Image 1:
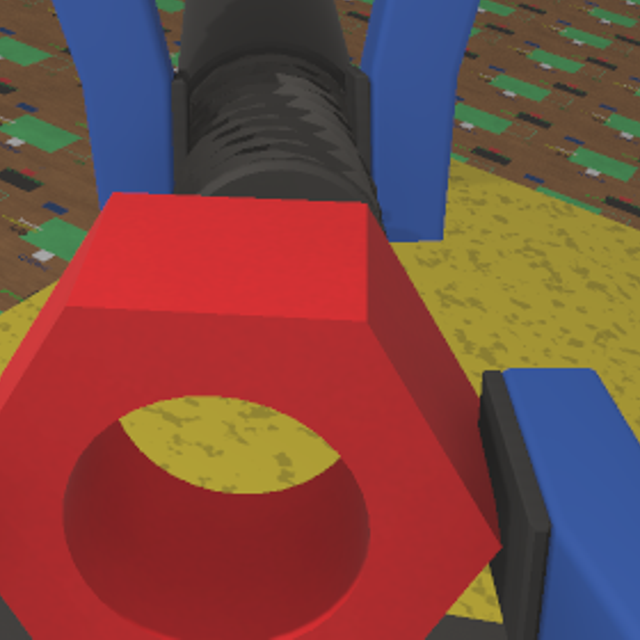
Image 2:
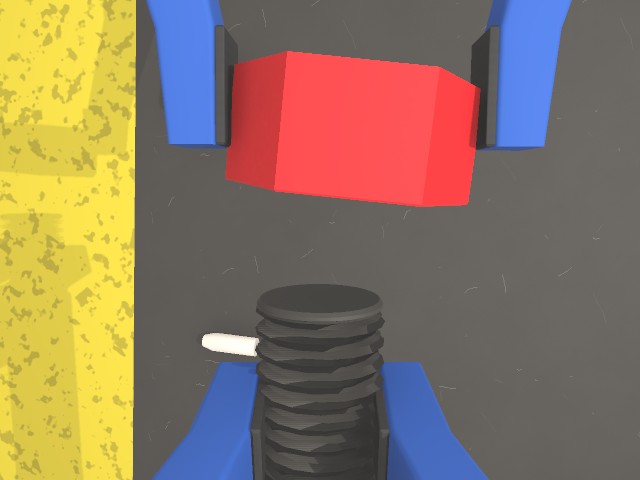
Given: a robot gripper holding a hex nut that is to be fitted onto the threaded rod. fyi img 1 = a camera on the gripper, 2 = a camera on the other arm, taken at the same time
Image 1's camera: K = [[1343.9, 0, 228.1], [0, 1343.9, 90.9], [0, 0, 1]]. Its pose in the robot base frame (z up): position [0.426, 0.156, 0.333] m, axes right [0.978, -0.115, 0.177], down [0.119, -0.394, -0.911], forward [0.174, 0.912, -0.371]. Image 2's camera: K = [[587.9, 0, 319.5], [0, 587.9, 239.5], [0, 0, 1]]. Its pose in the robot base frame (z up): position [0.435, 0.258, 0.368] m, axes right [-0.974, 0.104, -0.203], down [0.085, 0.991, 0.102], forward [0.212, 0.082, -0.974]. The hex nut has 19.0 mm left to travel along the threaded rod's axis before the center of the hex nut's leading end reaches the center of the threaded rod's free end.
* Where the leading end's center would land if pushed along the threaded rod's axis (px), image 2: (344, 293)

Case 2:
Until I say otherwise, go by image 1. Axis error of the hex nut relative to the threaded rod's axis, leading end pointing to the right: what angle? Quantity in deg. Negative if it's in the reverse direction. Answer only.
6
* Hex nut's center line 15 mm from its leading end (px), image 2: (355, 108)
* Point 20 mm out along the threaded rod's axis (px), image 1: (287, 366)
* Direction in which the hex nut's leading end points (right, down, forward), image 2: [-0.10, 0.99, 0.14]
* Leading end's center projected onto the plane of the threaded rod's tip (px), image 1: (236, 287)
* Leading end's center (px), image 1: (237, 384)
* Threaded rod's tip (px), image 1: (279, 264)
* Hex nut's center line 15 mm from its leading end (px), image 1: (221, 485)
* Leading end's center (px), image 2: (346, 192)
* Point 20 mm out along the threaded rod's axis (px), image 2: (320, 187)

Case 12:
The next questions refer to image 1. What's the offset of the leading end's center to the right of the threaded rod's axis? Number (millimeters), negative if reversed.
-4.6

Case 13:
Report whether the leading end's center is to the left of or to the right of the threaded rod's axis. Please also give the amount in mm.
Left, 4.6 mm
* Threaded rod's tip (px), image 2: (320, 297)

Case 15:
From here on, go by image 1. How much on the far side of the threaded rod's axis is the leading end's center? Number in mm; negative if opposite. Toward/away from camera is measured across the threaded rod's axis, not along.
2.4

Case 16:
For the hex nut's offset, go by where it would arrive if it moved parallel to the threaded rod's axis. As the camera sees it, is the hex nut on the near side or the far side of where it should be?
the far side
